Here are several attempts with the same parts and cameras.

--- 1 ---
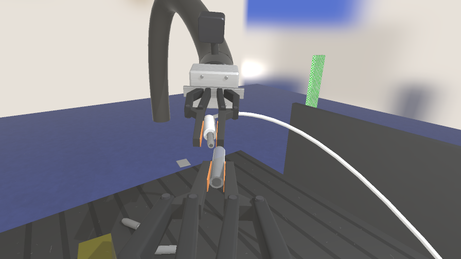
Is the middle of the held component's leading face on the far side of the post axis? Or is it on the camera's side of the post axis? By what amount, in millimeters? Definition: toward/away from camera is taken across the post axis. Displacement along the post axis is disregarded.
6.3 mm to the far side
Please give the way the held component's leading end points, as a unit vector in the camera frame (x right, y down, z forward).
[0.00, -0.40, 0.92]

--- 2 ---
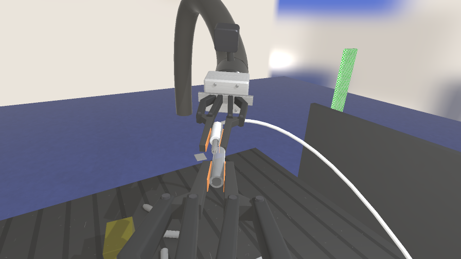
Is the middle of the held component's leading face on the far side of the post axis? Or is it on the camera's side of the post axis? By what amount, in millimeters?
17.9 mm to the camera's side
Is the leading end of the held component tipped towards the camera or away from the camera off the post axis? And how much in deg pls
3° away
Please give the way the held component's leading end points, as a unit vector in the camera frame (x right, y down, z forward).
[0.00, -0.38, 0.92]

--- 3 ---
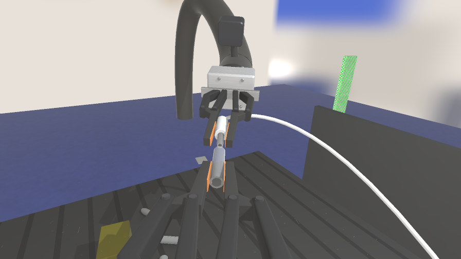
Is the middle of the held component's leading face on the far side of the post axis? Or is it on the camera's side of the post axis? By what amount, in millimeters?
0.0 mm
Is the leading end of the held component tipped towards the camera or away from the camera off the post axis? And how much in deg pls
0°
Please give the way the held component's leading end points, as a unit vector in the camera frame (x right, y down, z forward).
[0.00, -0.40, 0.92]

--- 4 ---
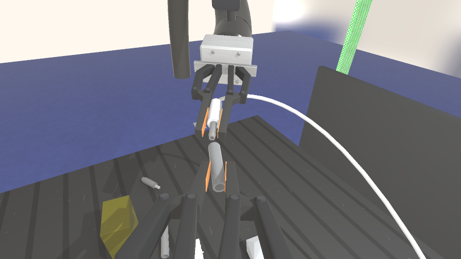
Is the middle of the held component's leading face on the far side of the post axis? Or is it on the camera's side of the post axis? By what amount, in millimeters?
2.3 mm to the far side
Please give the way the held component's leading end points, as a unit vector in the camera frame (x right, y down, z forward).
[-0.15, -0.58, 0.80]

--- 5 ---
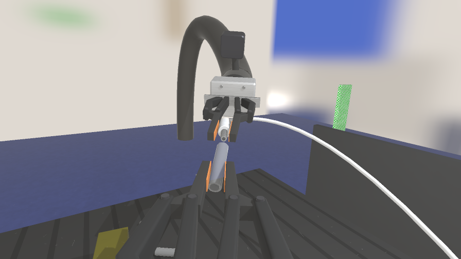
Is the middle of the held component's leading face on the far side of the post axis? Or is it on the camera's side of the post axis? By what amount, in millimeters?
1.5 mm to the far side
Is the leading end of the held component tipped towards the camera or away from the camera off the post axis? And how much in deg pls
20° towards
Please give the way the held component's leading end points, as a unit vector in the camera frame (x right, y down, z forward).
[0.10, -0.58, 0.81]

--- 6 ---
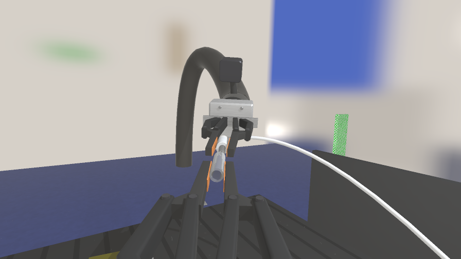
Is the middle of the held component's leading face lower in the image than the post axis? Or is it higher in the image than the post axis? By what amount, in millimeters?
0.1 mm lower
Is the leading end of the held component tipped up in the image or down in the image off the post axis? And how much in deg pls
1° up
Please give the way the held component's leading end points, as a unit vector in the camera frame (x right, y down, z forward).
[0.00, -0.16, 0.99]

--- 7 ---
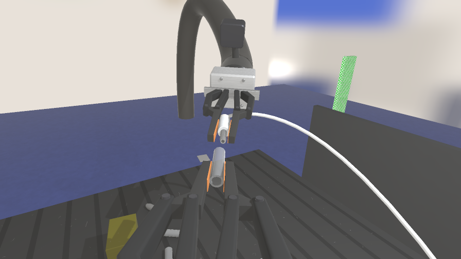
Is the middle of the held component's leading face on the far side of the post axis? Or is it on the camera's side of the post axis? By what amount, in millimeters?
2.1 mm to the camera's side
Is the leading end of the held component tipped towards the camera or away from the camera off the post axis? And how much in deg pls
2° away
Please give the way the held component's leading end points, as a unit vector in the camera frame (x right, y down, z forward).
[0.00, -0.36, 0.93]

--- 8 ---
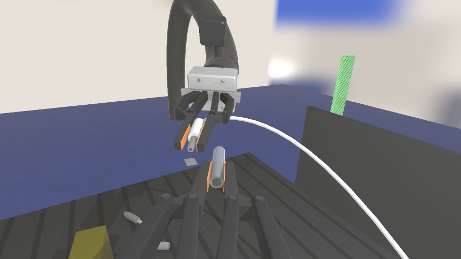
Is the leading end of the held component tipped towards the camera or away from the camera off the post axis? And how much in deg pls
0°
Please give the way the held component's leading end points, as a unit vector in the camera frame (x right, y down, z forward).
[0.00, -0.39, 0.92]
